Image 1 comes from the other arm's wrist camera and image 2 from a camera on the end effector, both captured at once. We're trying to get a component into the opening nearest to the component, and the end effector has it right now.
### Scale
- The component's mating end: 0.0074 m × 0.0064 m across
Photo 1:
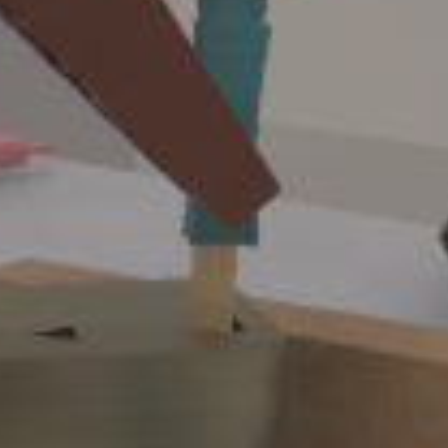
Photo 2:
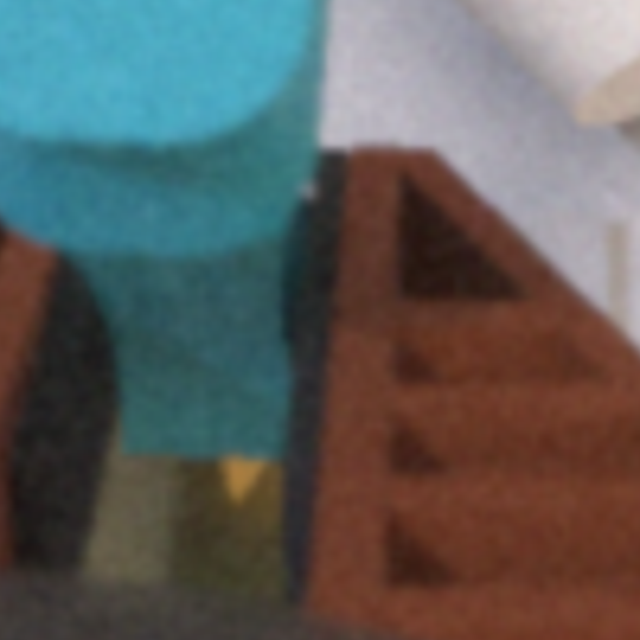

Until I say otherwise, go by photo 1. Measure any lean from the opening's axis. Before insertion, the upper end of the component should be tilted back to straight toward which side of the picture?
Left
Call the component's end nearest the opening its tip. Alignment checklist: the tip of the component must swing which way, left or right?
right
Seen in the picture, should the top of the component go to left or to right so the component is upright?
left
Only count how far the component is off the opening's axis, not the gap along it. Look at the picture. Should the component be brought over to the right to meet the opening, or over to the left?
right
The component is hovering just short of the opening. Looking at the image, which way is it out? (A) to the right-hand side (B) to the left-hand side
B
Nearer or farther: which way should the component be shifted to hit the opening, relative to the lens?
Farther
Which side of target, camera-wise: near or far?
Near.
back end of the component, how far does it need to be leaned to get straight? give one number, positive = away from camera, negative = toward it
-2°
